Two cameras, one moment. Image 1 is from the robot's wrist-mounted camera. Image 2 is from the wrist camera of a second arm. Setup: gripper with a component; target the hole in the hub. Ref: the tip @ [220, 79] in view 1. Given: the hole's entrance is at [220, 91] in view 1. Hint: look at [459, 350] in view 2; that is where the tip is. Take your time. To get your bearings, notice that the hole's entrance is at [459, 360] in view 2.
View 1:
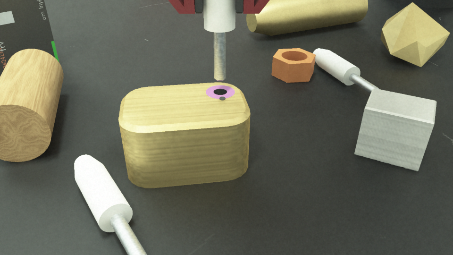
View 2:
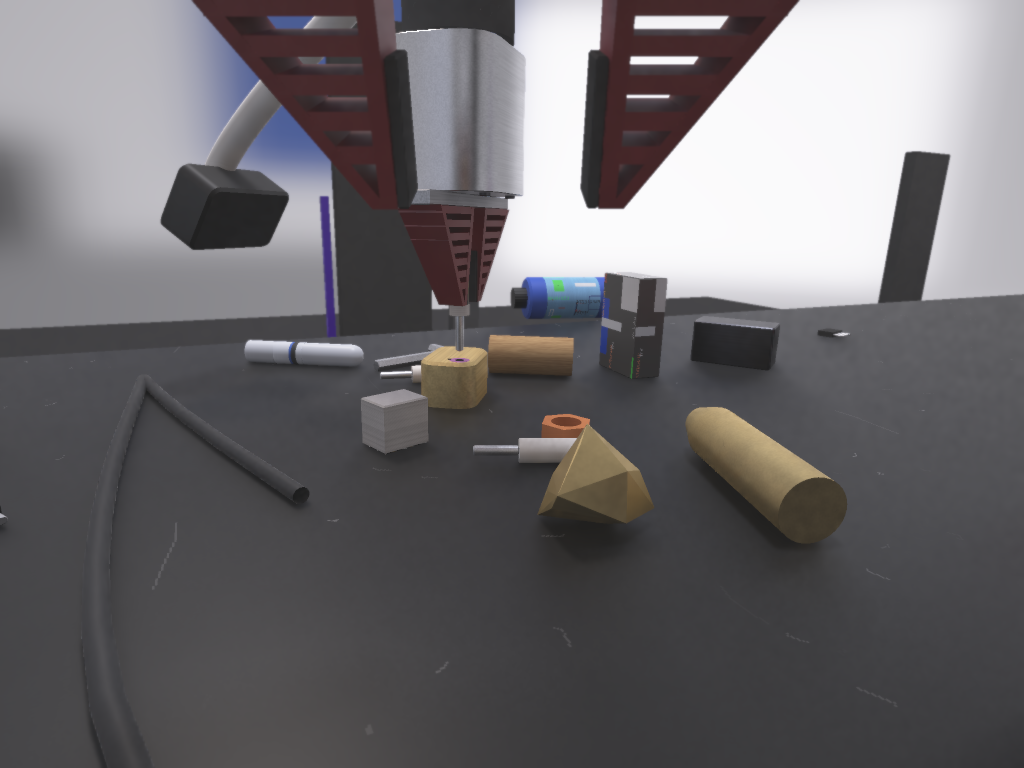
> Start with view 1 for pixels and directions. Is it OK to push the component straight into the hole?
Yes. It's lined up and straight, so push it straight in.
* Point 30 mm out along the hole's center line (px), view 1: [219, 3]
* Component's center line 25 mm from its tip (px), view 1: [219, 4]
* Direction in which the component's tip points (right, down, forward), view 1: [0.00, 0.84, 0.55]
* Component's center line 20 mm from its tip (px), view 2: [459, 310]
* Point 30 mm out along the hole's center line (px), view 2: [459, 300]
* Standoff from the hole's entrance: 4.8 mm
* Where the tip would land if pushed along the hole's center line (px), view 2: [459, 360]
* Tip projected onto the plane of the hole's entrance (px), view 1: [220, 91]

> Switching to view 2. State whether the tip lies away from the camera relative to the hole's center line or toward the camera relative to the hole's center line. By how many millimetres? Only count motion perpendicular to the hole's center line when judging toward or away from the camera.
0.0 mm
